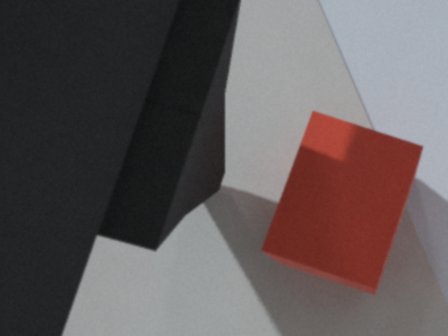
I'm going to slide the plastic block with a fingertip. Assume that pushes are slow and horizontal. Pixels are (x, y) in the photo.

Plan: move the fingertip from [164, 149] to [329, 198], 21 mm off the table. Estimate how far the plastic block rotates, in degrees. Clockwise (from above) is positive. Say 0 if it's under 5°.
0
